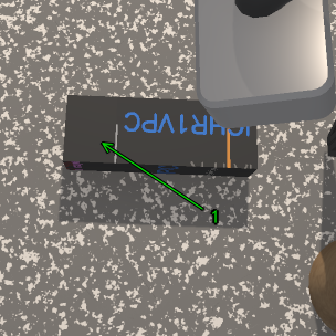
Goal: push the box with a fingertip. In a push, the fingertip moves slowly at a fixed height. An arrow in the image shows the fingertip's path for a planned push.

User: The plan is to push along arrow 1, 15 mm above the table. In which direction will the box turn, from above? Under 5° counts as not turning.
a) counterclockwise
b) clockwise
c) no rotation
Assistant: b
